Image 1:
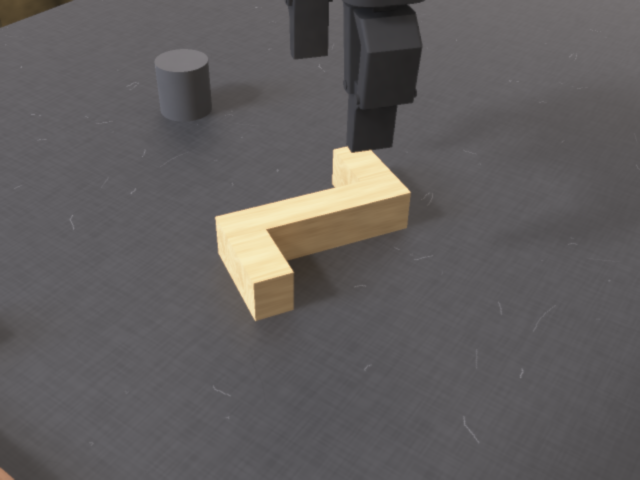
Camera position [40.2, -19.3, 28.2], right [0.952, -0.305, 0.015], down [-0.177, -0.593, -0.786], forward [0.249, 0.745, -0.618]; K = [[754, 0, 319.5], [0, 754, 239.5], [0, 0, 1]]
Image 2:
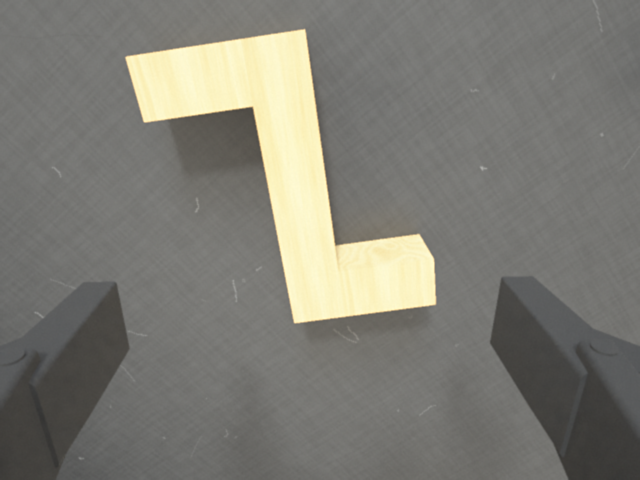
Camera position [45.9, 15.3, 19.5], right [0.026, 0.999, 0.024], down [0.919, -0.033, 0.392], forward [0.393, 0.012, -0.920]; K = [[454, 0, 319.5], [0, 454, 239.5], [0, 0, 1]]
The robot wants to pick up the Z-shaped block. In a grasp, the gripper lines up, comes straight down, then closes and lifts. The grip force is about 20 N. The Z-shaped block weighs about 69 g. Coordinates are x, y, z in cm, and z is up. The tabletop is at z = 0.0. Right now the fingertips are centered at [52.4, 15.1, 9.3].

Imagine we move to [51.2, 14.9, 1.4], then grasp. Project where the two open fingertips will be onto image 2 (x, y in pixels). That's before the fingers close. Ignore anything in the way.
[183, 187] and [420, 185]

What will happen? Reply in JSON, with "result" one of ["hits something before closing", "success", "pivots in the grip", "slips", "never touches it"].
{"result": "success"}
